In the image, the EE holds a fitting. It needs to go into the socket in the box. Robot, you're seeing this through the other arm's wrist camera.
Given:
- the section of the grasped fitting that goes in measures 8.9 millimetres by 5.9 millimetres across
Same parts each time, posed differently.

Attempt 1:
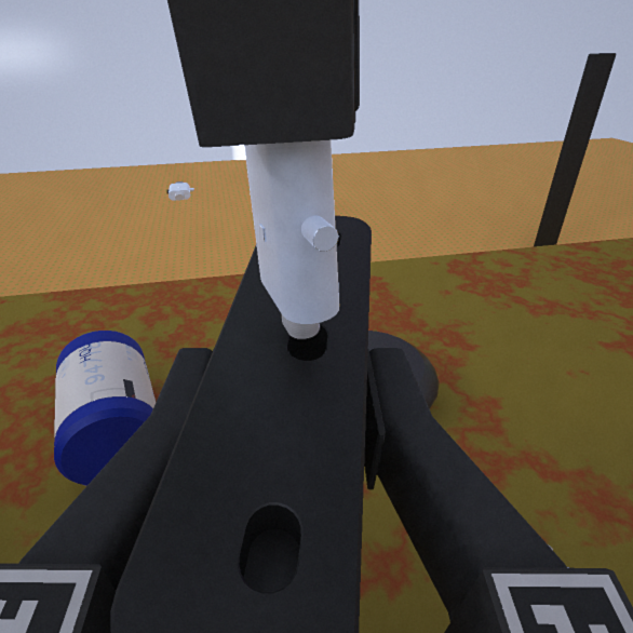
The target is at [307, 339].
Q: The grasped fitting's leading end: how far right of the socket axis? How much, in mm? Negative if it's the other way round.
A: -1

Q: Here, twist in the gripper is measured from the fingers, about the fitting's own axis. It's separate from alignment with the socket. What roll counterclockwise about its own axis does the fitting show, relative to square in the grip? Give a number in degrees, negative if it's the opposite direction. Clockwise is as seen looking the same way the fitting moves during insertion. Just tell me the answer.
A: 28.2

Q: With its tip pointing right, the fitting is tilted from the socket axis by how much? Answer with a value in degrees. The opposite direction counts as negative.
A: 5.0

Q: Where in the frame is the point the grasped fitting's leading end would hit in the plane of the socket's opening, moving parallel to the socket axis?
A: [300, 335]

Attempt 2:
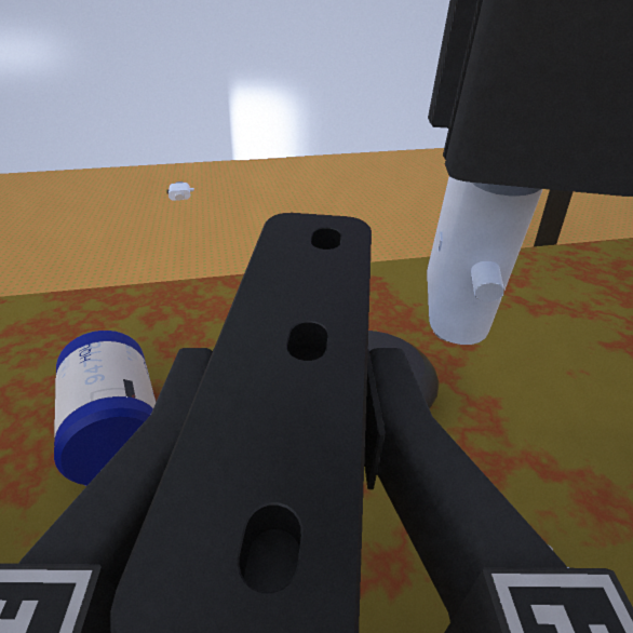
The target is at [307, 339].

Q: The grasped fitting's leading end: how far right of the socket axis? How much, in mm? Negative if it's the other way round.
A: 25

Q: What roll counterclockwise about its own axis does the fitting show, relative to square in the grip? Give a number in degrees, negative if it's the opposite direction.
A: -0.3

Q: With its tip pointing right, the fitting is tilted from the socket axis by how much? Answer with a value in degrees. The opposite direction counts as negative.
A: 1.1

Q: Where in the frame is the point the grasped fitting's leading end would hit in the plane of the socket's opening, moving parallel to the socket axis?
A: [447, 327]

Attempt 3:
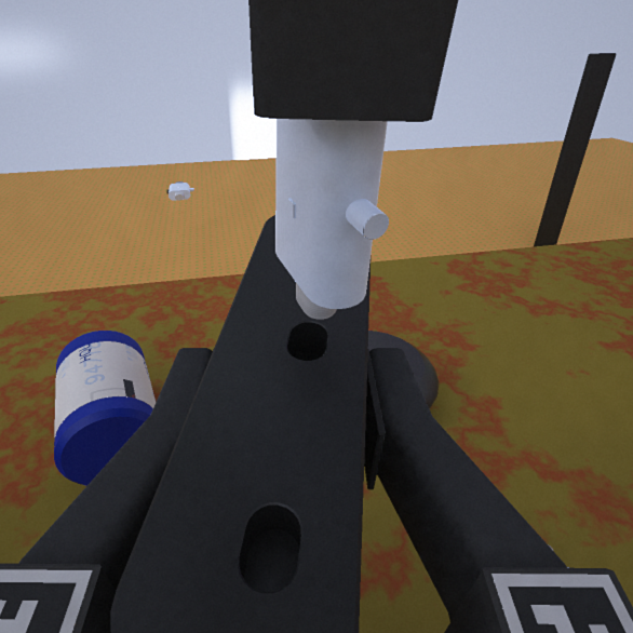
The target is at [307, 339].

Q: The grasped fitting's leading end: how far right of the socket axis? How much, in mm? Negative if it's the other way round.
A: 1

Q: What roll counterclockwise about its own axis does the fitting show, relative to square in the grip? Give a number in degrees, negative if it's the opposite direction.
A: 25.6

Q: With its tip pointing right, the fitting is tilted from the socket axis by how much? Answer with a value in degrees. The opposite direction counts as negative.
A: -0.9

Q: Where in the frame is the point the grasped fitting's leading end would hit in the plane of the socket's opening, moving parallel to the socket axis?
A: [314, 335]

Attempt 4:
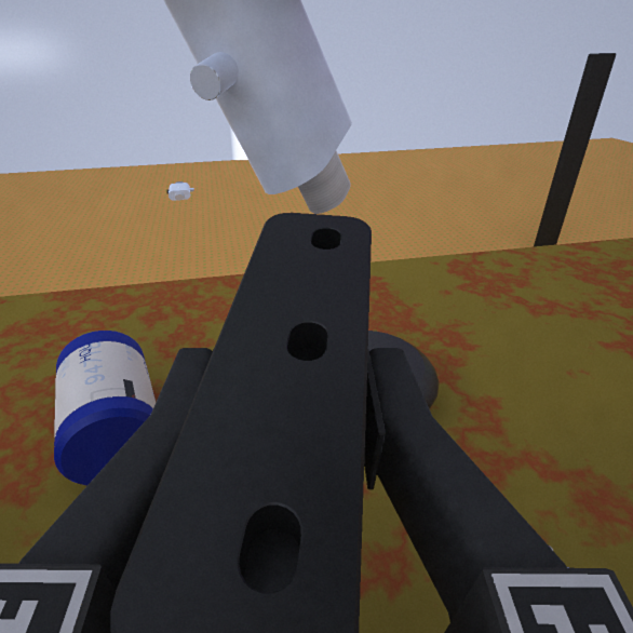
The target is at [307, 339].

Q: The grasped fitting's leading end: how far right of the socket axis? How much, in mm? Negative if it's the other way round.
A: 3

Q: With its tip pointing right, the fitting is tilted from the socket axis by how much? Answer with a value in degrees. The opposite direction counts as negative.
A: 26.4

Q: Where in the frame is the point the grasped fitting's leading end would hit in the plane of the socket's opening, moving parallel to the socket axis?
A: [323, 329]

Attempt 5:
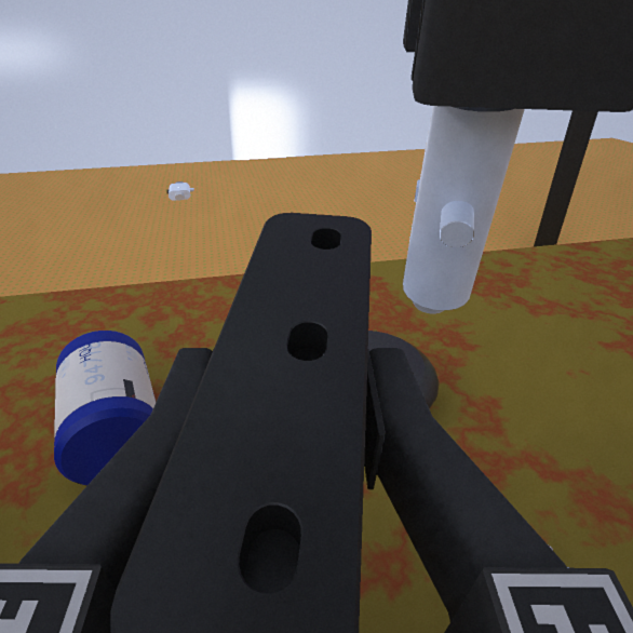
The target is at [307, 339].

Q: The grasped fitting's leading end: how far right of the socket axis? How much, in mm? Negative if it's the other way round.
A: 20

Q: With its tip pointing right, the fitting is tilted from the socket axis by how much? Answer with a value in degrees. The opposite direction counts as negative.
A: 1.6

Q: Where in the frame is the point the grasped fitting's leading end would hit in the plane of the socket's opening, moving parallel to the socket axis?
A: [419, 341]

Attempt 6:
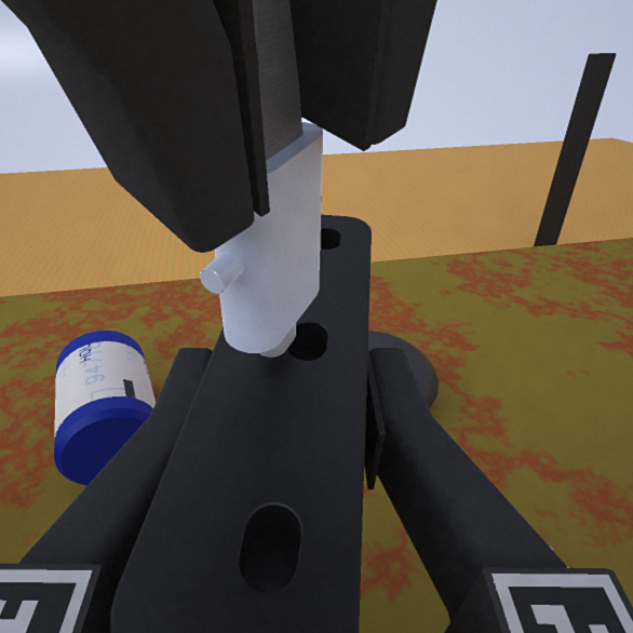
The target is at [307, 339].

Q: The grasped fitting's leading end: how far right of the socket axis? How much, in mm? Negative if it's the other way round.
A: -6

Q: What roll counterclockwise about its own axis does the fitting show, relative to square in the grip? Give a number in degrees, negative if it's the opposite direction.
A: 20.6

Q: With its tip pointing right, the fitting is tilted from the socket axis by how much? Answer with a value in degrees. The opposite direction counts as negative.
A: 0.0

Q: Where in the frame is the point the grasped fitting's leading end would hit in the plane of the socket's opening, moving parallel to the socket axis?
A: [275, 351]
